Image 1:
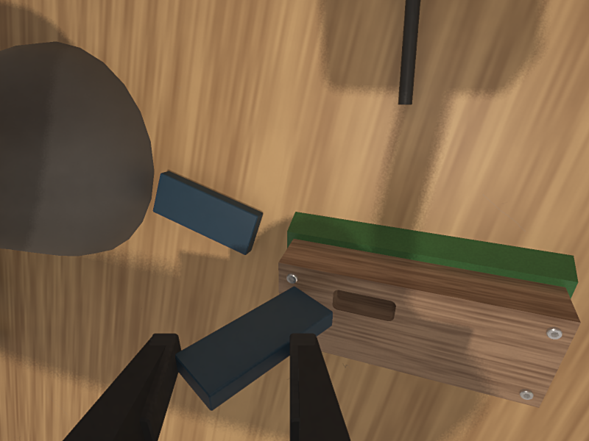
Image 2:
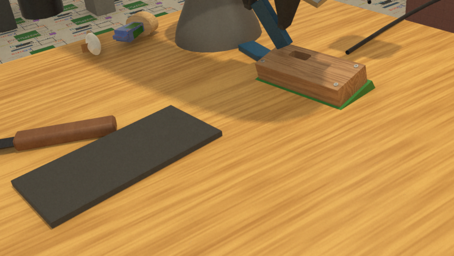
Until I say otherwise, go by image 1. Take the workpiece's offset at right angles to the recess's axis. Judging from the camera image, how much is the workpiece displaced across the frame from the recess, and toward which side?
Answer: 16.8 mm toward the left
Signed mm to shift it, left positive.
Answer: -16.8 mm
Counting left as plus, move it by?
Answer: -16.8 mm
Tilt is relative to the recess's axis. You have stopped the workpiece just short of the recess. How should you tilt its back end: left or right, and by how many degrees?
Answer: Right, 28°
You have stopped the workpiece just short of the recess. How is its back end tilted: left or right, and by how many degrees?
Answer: Left, 28°
